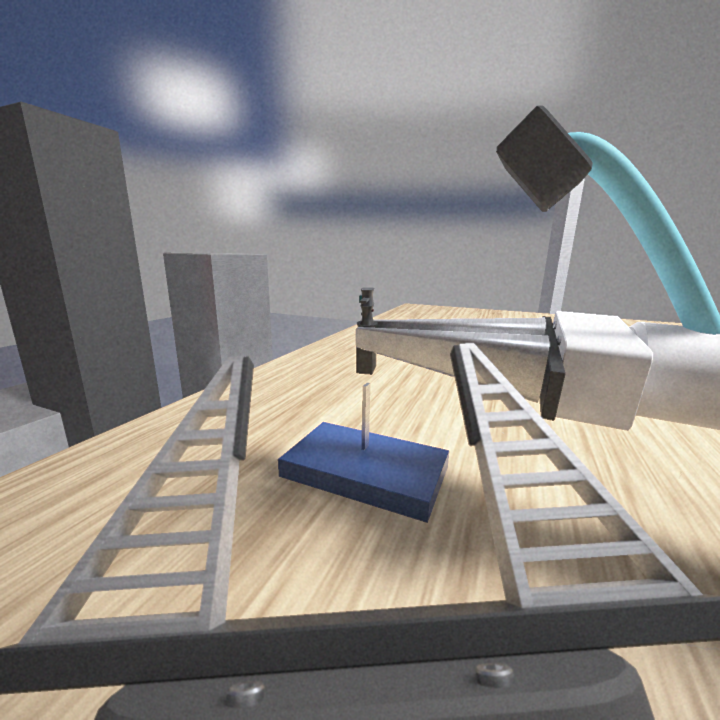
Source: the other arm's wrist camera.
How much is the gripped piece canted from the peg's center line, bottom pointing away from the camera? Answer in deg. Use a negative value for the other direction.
3.9
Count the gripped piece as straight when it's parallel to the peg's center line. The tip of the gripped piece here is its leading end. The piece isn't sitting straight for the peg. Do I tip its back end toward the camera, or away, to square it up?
Away
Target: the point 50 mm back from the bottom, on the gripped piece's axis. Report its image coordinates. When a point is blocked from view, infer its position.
(367, 301)
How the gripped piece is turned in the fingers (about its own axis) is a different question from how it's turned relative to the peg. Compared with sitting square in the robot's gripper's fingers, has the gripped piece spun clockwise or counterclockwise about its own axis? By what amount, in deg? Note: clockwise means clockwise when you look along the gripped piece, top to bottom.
counterclockwise, 11.5 degrees
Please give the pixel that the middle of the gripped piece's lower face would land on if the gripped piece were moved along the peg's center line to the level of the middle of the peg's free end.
(366, 383)
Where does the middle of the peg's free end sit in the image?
(366, 384)
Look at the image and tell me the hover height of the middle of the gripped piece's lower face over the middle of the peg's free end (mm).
10.6 mm
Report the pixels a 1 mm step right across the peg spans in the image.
1.4
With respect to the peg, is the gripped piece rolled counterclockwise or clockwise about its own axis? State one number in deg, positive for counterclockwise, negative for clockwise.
11.5
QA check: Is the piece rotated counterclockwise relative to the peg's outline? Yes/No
Yes
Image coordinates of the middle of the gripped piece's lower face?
(366, 369)
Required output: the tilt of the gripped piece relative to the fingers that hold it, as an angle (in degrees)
90.0 degrees
